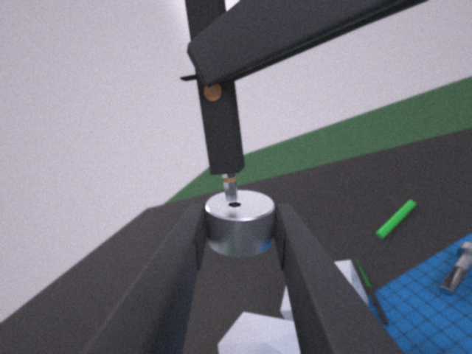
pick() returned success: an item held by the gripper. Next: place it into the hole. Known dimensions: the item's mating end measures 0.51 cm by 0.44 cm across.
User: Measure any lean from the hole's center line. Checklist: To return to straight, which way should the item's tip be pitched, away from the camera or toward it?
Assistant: The tip should be pitched 7° away from the camera.
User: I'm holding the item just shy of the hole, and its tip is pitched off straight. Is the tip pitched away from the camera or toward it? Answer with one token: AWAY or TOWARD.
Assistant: TOWARD
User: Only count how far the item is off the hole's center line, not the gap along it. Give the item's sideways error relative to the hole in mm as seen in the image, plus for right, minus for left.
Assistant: -0.9 mm
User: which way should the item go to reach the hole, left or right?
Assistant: right
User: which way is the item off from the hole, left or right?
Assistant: left
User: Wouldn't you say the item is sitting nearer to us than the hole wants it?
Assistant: Yes
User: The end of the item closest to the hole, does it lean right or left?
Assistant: It leans right.
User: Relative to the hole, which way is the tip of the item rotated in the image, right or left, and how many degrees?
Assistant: Right, 7 degrees
